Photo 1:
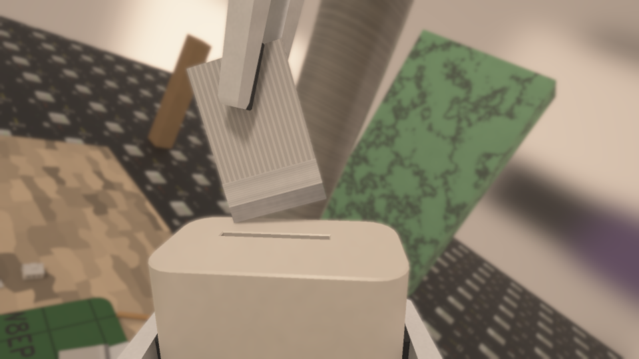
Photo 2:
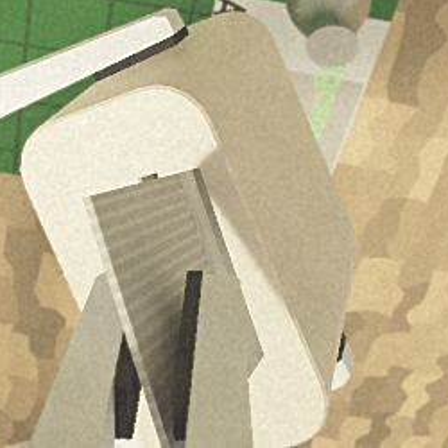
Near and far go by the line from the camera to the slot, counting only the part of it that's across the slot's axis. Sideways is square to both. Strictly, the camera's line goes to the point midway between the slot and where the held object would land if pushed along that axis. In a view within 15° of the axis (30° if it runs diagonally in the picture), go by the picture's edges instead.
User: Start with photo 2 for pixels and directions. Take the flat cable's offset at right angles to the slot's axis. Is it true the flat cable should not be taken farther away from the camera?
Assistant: No

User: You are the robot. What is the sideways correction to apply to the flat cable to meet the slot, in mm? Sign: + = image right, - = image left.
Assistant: -4.4 mm

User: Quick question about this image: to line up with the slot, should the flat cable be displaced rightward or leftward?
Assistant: It should be displaced leftward.

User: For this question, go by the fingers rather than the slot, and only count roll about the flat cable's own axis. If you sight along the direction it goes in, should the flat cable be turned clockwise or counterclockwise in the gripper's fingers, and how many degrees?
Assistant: Clockwise, 22 degrees

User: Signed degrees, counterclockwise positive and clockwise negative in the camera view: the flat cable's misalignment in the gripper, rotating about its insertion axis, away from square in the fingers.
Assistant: 22°

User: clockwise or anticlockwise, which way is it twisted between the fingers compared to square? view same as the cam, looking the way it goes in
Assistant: anticlockwise

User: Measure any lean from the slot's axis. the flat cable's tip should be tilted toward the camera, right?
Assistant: yes

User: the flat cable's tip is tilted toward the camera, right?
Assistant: no

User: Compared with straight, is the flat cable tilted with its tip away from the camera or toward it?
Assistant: It's tilted with its tip away from the camera.
